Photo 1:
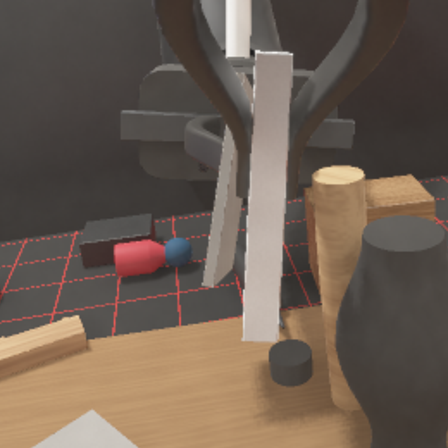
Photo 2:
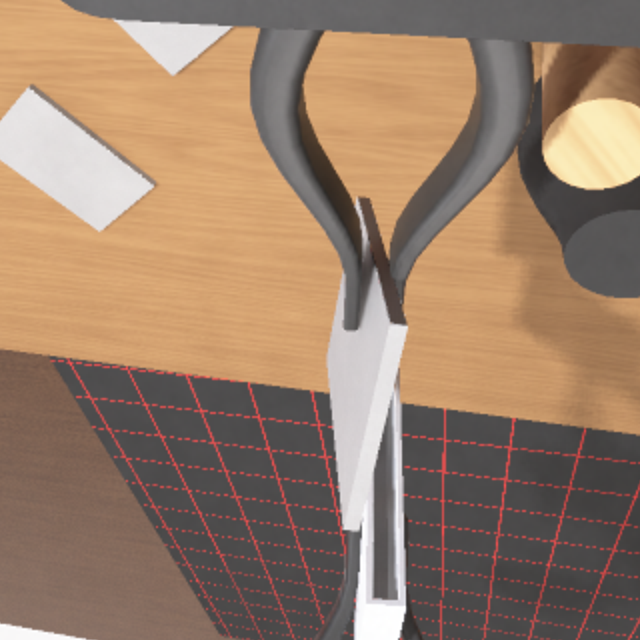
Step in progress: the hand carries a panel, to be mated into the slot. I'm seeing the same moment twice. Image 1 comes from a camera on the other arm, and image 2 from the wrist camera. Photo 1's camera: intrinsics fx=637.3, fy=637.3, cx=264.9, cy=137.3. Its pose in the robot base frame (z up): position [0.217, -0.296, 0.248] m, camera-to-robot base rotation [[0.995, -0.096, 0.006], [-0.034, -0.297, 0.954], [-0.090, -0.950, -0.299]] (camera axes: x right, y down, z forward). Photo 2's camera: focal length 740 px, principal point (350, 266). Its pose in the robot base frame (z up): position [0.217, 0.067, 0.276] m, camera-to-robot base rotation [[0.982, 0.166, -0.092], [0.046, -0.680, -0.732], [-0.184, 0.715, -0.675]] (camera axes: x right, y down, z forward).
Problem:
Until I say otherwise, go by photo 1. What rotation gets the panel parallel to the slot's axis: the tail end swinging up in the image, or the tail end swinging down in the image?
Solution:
Up

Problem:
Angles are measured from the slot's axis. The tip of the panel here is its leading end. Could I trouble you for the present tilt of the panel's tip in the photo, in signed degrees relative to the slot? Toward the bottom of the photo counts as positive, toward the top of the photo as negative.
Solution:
-13°
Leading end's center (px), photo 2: (340, 431)

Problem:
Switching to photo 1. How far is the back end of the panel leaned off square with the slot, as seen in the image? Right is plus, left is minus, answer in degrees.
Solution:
5°

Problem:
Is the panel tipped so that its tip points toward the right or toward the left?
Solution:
Its tip points toward the left.
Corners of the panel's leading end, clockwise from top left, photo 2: (326, 358), (338, 359), (358, 531), (342, 530)
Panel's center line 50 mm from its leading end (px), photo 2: (375, 260)
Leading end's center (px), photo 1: (223, 178)
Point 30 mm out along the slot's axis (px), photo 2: (397, 391)

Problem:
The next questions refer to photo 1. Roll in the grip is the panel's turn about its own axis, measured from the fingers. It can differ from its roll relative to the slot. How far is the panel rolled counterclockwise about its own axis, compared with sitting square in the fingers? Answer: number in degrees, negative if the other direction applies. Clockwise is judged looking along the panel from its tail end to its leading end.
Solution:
6
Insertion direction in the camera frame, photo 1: [0.02, 0.14, -0.99]
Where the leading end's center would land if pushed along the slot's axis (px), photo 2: (337, 453)
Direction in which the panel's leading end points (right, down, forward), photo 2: [-0.17, 0.89, 0.42]
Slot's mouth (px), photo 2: (385, 468)
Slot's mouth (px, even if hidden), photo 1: (264, 175)
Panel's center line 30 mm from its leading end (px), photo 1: (234, 180)

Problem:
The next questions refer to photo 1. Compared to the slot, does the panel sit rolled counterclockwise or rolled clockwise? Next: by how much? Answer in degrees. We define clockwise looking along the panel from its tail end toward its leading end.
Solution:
Counterclockwise, 5°

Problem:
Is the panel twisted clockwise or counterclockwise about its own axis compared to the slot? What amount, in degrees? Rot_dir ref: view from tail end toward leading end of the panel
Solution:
Counterclockwise, 5°

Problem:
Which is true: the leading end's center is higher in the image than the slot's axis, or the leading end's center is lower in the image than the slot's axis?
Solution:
Lower

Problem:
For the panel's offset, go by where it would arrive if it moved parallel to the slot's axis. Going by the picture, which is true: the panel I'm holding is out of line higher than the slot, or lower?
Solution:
lower
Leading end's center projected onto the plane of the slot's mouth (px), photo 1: (222, 184)
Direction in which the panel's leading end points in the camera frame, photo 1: [-0.06, -0.09, -0.99]

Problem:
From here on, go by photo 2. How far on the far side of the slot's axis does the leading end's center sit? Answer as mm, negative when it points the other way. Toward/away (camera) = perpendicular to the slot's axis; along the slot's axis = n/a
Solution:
2.4

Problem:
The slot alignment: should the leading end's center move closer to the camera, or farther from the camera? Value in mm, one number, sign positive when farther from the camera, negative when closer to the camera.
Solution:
-2.4

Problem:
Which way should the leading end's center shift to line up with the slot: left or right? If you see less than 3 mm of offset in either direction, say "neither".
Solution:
Right

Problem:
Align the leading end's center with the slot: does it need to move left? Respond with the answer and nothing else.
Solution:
No
